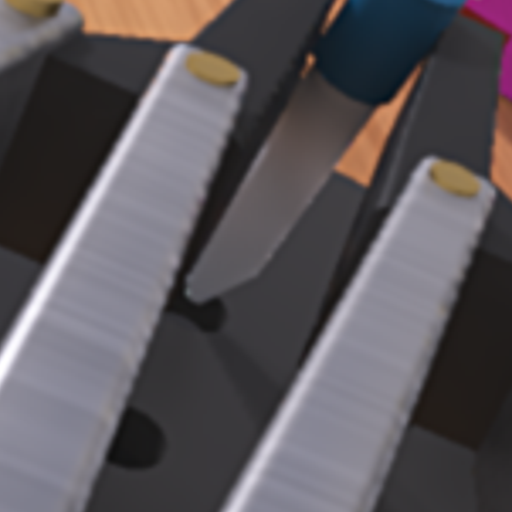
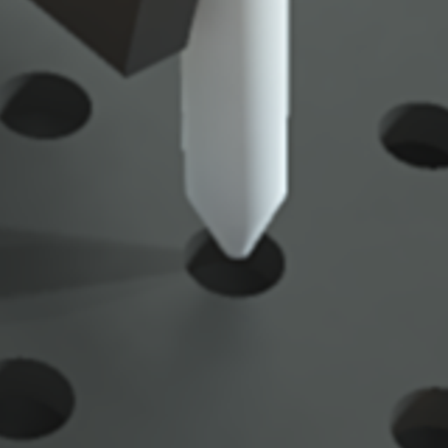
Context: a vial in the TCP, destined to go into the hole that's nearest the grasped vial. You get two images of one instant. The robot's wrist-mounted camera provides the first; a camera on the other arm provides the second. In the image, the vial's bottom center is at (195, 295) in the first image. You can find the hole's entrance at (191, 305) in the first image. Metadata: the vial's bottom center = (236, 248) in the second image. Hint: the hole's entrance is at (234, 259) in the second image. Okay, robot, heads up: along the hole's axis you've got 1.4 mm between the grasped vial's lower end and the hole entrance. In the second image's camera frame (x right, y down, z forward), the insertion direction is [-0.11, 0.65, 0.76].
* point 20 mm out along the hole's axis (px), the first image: (264, 175)
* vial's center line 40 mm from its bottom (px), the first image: (368, 51)
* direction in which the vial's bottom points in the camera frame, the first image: [-0.57, 0.72, 0.39]
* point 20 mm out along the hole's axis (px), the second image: (257, 96)
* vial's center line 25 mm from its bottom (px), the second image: (233, 38)
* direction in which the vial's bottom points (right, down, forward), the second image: [0.00, 0.65, 0.76]
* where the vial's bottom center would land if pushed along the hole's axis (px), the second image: (235, 259)
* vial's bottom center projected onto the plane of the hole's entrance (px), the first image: (190, 304)

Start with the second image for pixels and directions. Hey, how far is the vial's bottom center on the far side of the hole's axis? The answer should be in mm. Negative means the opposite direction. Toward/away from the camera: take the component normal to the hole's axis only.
0.1

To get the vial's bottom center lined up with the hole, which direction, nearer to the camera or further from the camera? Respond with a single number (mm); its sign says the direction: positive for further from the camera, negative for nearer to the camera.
-0.1

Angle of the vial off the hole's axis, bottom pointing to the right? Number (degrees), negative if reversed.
6

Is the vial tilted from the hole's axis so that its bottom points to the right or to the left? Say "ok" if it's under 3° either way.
right
